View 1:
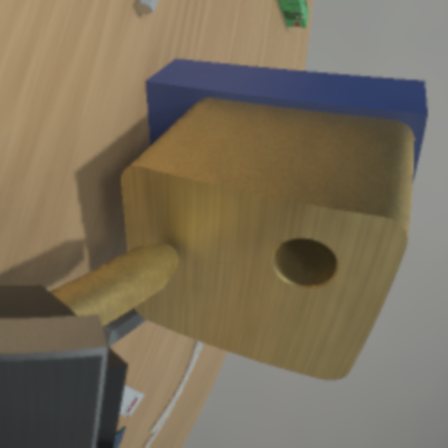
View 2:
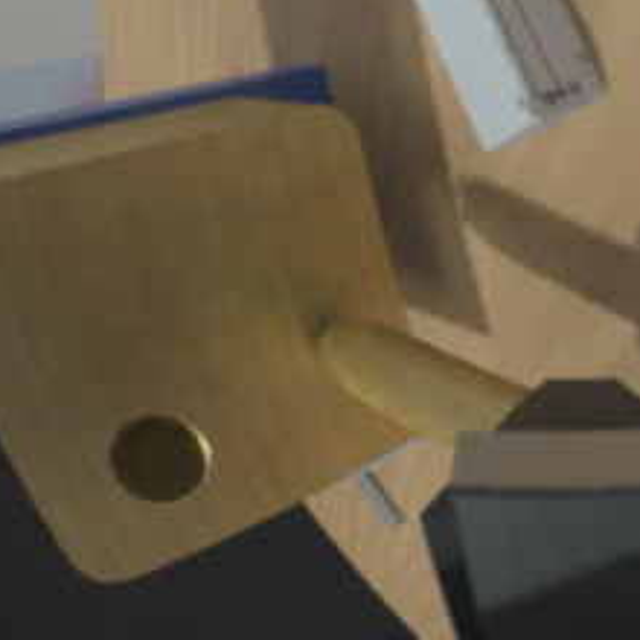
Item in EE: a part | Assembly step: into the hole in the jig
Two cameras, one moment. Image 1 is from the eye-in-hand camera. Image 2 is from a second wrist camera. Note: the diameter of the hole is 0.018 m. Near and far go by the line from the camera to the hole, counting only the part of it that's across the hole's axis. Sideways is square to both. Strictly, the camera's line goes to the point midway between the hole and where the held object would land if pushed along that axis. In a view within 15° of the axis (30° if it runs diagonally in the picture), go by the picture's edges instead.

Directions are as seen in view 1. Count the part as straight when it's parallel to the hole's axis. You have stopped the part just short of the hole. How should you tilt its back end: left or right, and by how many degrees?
Right, 13°
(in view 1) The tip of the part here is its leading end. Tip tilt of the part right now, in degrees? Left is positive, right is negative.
-13°
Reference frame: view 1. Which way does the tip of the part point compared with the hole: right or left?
Right
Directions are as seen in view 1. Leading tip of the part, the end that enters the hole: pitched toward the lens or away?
Away
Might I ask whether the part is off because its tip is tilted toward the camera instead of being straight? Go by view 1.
No
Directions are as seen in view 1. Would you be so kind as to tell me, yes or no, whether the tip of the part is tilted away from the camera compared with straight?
Yes
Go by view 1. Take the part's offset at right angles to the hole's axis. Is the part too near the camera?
No
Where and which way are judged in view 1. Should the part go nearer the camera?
Yes
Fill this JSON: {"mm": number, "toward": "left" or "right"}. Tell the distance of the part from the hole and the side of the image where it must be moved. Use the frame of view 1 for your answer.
{"mm": 36, "toward": "right"}
